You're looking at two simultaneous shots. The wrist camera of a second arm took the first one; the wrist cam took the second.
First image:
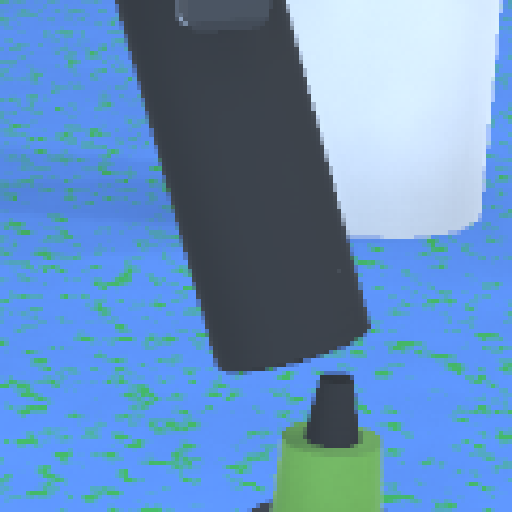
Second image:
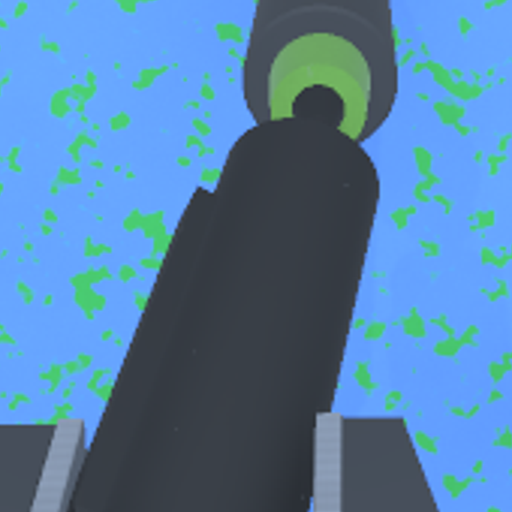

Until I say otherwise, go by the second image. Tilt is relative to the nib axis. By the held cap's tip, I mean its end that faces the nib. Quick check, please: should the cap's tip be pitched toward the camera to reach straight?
No

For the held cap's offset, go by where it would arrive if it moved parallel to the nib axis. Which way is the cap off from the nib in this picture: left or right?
left

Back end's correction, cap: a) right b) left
a

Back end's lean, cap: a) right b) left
b

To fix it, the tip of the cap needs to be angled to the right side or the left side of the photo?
It needs to be angled to the left side.

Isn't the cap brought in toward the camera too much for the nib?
No
